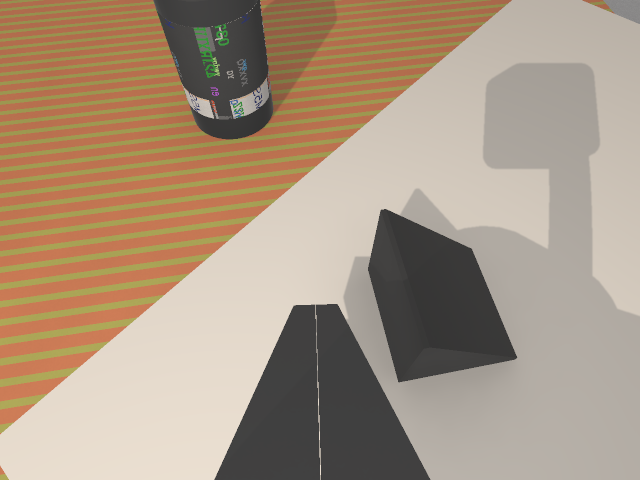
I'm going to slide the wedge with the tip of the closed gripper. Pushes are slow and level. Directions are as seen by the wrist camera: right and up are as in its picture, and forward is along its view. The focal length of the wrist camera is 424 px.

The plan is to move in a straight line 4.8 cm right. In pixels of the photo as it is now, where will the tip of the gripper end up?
(463, 322)

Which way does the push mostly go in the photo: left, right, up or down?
right

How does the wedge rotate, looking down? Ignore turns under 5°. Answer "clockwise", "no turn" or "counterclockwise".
counterclockwise

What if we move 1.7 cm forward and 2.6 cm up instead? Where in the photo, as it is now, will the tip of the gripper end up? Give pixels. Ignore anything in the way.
(316, 241)

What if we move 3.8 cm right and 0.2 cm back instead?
(434, 322)

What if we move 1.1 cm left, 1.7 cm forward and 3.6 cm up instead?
(286, 216)

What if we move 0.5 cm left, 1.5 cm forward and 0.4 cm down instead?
(302, 323)
